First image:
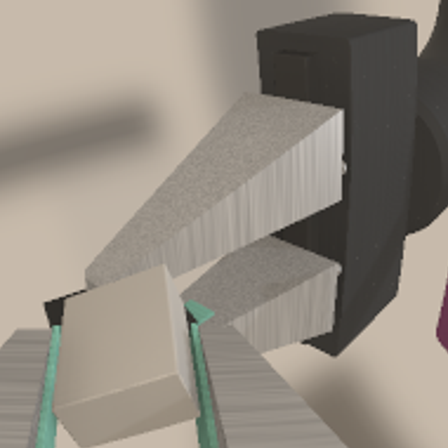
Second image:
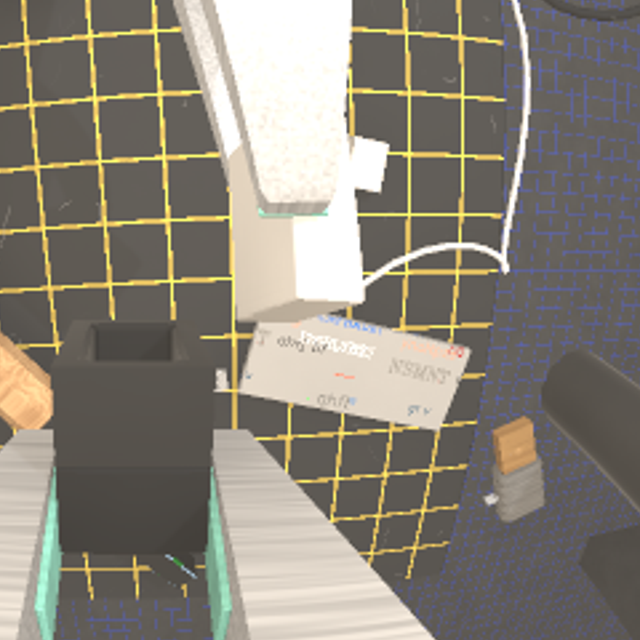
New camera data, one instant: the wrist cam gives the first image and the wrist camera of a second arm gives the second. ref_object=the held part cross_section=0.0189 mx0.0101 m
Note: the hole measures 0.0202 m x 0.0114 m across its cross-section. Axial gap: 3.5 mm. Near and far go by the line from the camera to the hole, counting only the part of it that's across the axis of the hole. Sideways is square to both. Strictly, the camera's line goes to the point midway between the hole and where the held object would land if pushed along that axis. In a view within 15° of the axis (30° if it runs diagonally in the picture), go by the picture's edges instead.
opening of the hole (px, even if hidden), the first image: [141, 376]
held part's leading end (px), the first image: [125, 302]
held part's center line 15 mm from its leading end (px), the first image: [125, 360]
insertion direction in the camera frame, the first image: [-0.33, -0.45, 0.83]
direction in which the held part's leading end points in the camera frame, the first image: [0.00, -0.53, 0.85]
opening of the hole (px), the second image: [133, 339]
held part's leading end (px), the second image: [296, 312]
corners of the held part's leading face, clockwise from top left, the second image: [234, 321], [297, 298], [366, 302], [294, 323]
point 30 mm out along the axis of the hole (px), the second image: [133, 108]
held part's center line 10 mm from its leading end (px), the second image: [291, 241]
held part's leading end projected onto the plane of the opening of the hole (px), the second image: [294, 337]
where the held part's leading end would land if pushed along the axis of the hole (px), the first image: [118, 292]

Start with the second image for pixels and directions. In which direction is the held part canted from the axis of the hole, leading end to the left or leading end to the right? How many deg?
3 degrees right

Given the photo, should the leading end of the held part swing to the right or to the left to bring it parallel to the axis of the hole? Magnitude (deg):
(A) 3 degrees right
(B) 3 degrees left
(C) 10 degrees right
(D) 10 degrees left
B

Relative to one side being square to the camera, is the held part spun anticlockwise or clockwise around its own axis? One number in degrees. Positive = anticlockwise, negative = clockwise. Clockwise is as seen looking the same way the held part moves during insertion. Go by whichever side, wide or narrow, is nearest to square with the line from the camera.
30

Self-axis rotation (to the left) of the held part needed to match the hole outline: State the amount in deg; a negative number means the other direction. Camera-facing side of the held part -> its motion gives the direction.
14

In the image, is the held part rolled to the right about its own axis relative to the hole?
yes

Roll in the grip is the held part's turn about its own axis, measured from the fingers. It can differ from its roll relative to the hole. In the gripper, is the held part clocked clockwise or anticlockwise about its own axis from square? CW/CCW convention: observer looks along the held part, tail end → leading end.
anticlockwise

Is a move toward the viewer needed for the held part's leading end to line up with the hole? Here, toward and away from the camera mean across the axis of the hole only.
yes

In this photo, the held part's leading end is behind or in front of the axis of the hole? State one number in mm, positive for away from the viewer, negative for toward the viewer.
4.4

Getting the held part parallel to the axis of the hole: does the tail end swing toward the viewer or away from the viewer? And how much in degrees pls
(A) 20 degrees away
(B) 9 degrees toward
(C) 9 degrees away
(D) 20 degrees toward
D

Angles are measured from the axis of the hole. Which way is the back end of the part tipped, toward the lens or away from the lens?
Away from the lens

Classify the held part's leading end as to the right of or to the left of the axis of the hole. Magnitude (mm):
21.7 mm right

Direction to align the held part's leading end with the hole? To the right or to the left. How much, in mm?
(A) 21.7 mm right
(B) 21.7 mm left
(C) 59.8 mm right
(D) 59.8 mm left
B

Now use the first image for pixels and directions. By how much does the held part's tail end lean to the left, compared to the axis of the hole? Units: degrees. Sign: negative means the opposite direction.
19

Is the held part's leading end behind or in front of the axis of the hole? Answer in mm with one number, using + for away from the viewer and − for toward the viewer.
-21.6

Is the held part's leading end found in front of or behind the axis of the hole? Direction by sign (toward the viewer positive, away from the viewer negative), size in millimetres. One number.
21.6
